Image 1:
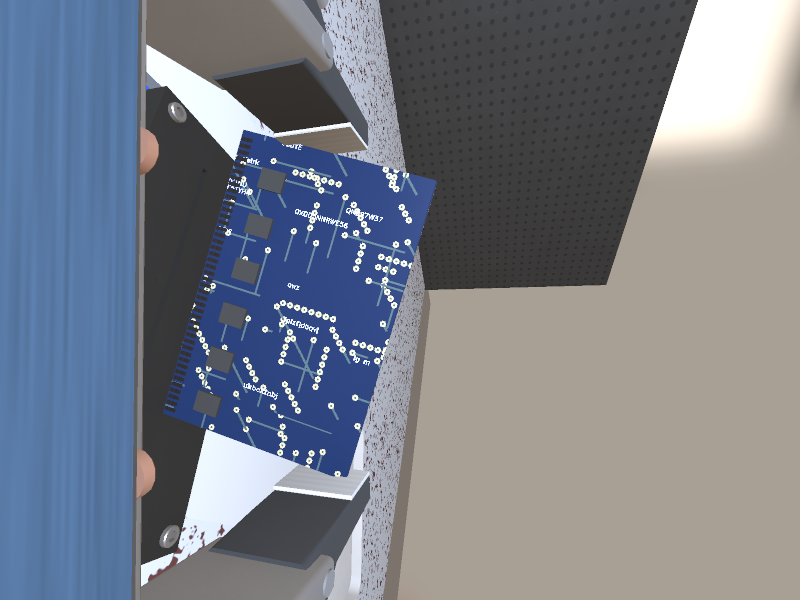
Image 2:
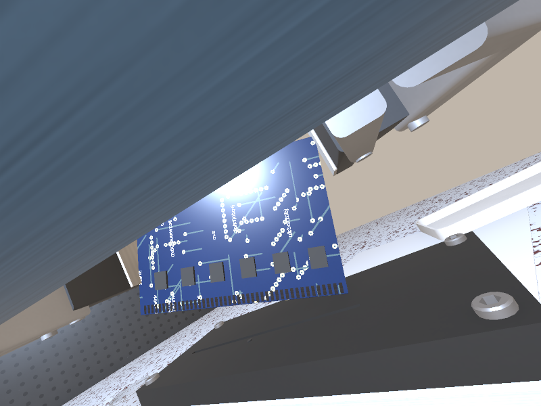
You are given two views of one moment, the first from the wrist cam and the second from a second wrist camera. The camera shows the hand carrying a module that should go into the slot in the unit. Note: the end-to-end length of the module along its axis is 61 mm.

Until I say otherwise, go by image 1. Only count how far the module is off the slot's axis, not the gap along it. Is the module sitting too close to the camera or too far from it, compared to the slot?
Too close
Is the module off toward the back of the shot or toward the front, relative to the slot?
Toward the front
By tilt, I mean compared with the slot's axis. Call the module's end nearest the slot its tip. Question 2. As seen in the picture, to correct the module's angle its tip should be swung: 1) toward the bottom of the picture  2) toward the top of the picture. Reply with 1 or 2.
1
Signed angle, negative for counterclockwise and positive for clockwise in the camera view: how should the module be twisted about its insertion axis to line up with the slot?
20°
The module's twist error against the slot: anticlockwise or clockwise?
The twist error is anticlockwise.
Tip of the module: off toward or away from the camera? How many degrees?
Toward, 4°
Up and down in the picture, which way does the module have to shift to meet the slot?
Down
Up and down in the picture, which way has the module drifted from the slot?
Up
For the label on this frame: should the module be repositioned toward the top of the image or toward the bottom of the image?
Bottom
